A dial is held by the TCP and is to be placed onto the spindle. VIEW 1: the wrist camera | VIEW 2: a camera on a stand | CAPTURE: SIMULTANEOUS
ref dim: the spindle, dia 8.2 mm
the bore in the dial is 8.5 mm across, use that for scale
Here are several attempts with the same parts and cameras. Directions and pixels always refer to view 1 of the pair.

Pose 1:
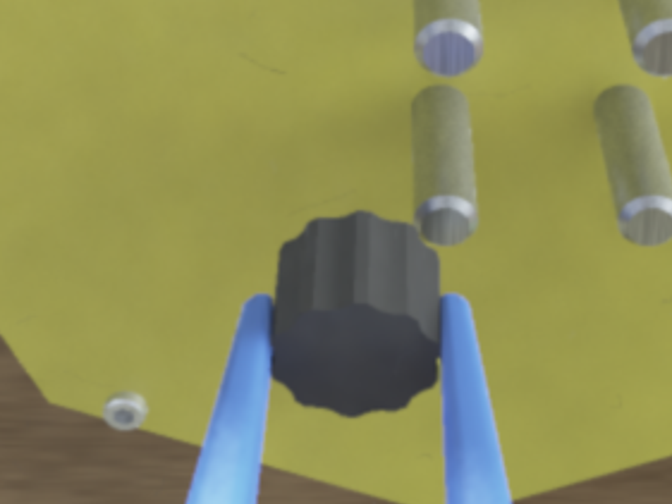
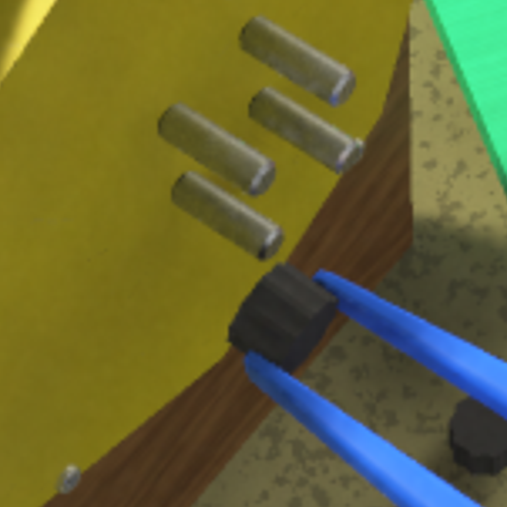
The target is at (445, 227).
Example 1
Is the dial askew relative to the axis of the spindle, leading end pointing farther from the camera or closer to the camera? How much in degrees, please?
6.0° closer
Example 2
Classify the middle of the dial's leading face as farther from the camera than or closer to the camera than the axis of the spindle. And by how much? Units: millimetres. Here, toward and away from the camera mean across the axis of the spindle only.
3 mm farther
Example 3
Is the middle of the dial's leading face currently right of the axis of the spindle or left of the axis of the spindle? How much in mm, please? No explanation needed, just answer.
11 mm left
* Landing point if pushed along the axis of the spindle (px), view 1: (359, 246)

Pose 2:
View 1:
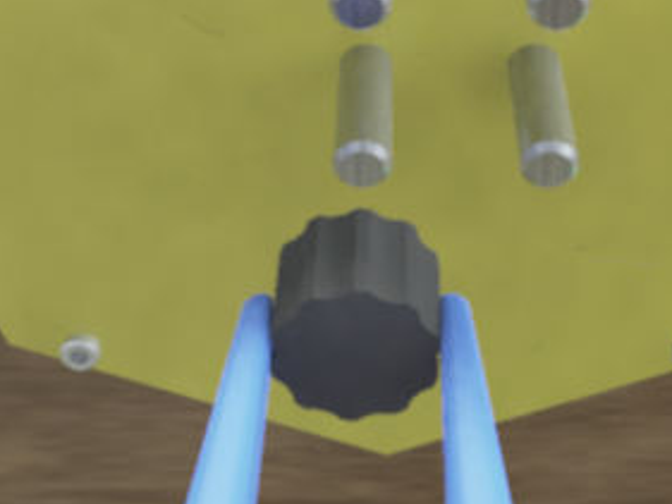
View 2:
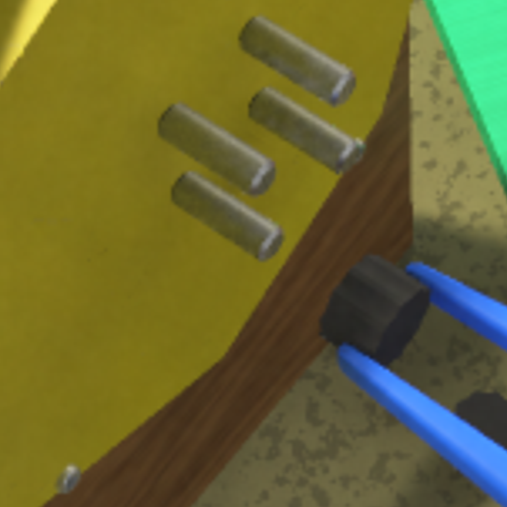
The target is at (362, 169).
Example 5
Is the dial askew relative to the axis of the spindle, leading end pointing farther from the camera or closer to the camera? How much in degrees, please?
0.0°
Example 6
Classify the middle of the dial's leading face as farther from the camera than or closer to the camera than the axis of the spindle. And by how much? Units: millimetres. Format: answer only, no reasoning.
0 mm
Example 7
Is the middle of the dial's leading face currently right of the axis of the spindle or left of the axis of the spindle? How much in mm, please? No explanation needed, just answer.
0 mm
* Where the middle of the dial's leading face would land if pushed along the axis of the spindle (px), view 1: (362, 169)

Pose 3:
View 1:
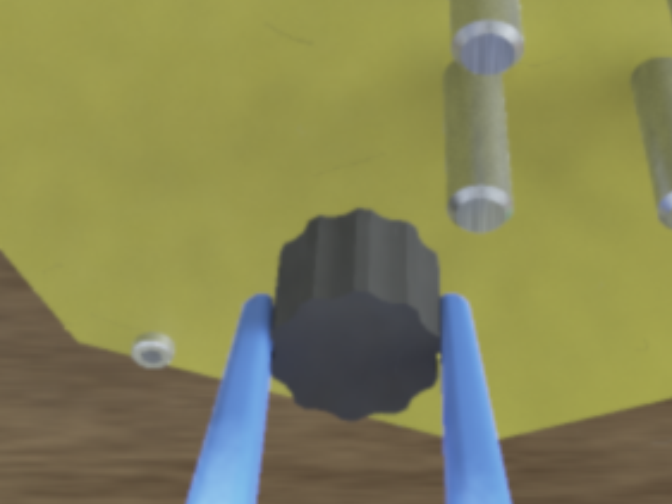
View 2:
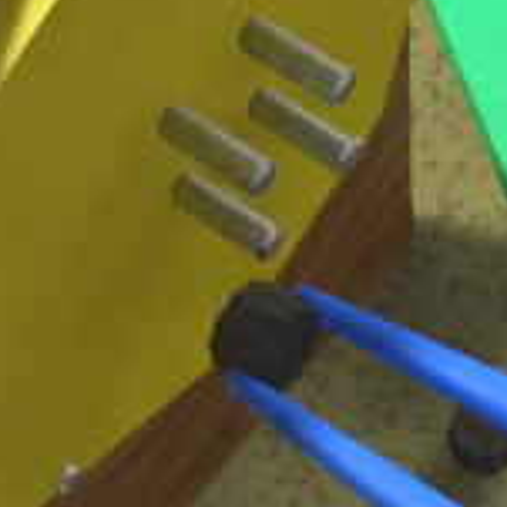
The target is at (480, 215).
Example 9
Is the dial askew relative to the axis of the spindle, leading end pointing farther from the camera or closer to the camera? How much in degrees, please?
7.1° farther
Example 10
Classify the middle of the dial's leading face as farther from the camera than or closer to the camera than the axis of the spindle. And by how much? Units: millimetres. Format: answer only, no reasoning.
8 mm farther
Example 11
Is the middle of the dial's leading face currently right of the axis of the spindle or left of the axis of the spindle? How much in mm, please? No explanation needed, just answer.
15 mm left
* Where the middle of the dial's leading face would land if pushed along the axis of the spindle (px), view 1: (358, 259)
